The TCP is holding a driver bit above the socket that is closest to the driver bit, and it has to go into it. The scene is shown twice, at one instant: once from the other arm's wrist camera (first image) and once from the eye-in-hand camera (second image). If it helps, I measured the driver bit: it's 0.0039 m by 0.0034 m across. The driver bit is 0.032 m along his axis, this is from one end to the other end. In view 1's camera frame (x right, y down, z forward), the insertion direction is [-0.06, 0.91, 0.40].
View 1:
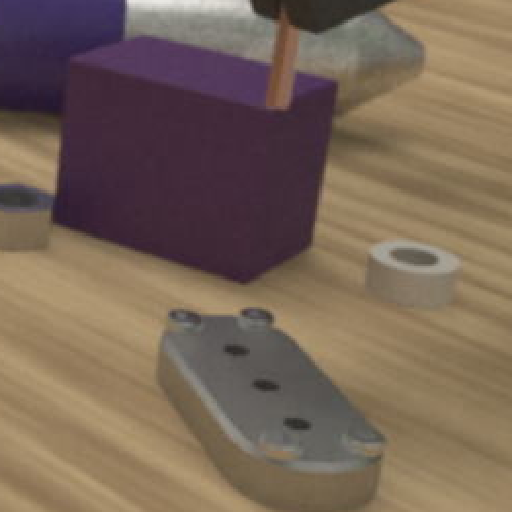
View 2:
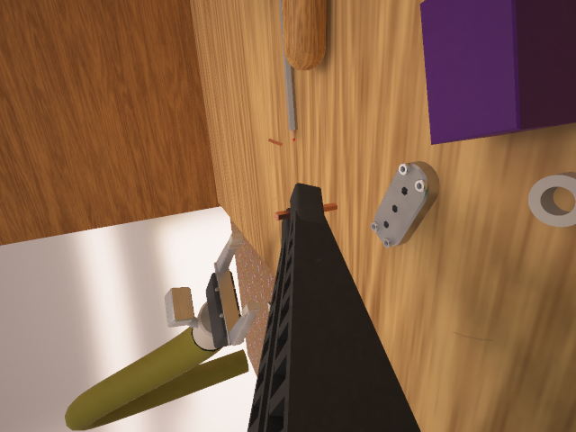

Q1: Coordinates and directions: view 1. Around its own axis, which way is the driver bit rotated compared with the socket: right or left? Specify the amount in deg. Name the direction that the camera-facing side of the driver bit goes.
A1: Can't tell exactly from this view: probably between 31° left and 7° right. A closer look or another angle would help.
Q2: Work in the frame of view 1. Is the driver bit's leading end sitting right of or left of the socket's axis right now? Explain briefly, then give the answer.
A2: Tip at (276, 107), socket at (236, 350)
Gap along the axis ≈ 42.4 mm
Pushed straight in, it lands at (240, 351)
Its miss has a component of 4.0 px right
Scale that way ≈ 6.08 px/mm
Offset = 4.0 / 6.08 = 0.7 mm
Answer: Right
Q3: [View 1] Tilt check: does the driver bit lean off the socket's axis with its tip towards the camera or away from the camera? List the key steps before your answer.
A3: Tip at (276, 107)
10 mm back along its center line: (287, 43)
If it were straight, that would be at (286, 45)
The difference has a component of 2.4 px away from the camera
At about 1.57 px/mm, that's 2.4 / 1.57 = 1.5 mm
Its rear end leans asin(1.5 / 10) = 9° that way, so its tip points towards the camera
Answer: Towards
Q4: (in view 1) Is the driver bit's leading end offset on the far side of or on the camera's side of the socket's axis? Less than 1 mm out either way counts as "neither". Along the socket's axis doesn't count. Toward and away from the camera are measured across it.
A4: neither
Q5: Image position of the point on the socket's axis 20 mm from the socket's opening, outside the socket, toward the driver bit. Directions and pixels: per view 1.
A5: (252, 239)
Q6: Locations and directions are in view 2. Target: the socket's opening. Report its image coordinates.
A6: (404, 191)
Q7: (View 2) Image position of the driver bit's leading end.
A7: (335, 206)
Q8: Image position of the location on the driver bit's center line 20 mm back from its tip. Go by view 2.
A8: (300, 212)
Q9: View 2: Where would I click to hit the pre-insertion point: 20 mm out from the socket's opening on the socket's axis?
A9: (373, 197)
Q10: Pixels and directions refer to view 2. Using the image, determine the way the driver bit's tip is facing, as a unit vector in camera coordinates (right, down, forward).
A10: [0.86, -0.14, 0.50]
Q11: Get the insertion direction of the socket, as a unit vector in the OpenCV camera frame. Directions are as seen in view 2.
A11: [0.91, -0.19, 0.36]
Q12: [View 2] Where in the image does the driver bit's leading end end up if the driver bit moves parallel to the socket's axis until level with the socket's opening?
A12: (404, 192)
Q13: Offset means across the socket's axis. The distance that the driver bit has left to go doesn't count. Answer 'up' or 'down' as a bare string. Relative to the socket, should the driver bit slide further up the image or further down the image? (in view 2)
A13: up
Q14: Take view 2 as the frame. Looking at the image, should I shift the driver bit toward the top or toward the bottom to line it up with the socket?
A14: Shift it toward the top of the image.
